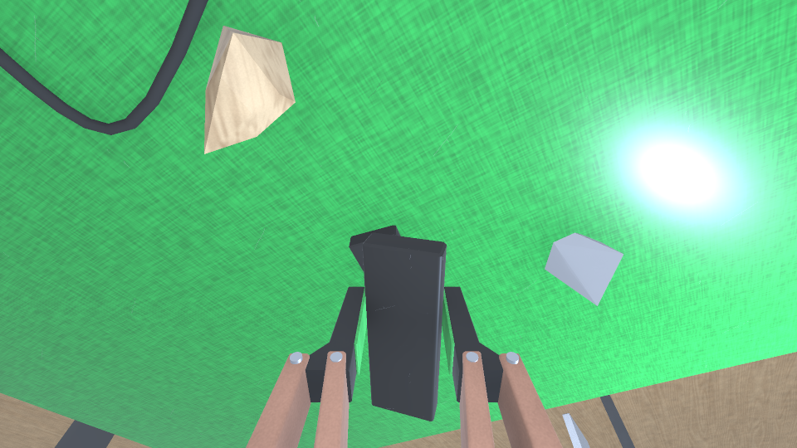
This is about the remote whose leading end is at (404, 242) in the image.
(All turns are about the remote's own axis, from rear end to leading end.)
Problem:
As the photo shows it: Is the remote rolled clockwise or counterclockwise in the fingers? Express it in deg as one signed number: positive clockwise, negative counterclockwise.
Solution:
16
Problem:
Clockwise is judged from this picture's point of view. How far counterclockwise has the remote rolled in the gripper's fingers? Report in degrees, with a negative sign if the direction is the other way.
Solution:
-16
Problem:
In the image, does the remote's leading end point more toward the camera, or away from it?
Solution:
Toward
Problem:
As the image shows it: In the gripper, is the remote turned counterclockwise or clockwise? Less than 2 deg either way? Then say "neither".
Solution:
Clockwise
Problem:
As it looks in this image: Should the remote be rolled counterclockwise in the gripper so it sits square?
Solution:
Yes
